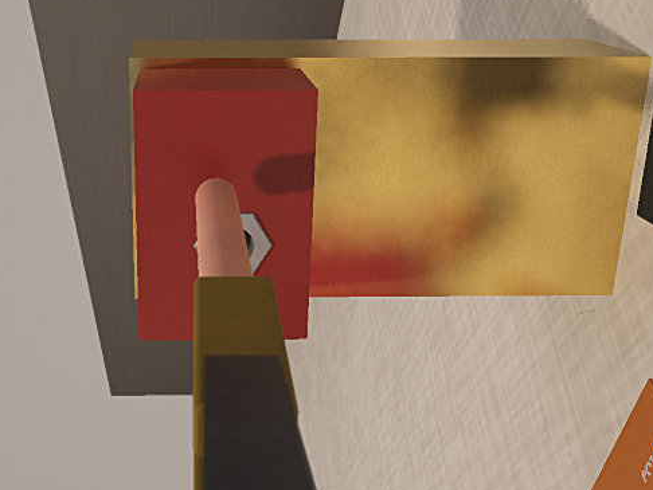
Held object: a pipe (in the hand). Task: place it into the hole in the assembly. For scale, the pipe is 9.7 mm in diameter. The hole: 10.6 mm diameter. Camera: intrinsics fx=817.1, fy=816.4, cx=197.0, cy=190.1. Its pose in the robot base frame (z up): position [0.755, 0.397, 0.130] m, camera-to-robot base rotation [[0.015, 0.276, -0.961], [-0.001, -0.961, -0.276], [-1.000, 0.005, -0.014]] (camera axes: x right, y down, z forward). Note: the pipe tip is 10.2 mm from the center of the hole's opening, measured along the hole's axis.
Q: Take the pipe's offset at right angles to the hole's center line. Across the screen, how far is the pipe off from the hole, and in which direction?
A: 2.5 mm to the left
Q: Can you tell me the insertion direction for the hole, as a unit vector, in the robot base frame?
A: [-1.00, 0.03, 0.00]
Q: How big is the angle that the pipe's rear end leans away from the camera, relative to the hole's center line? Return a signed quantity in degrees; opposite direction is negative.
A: 0
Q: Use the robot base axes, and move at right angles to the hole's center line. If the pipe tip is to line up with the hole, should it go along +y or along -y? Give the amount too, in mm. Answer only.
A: -y, 16.3 mm
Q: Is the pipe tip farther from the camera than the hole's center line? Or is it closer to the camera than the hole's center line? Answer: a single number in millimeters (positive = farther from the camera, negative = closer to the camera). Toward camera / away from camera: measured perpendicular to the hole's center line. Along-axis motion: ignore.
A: -16.8
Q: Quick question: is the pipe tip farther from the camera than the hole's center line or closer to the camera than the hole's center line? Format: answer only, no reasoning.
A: closer
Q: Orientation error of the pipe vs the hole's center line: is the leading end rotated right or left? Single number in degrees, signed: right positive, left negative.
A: 0
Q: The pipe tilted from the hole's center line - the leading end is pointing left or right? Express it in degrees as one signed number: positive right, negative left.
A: 0
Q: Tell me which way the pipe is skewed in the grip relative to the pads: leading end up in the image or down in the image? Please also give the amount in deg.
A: down, 2°
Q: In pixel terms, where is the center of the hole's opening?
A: [233, 246]
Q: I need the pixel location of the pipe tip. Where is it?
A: [216, 197]
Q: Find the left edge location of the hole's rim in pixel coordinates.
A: [212, 249]
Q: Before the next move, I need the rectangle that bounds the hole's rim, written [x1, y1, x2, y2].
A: [212, 227, 253, 265]
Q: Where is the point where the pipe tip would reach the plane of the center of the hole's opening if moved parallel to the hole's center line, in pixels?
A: [214, 185]
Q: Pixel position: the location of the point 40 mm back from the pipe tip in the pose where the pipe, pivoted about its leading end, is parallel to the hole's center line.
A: [224, 263]
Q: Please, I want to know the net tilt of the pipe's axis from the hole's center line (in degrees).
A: 0°
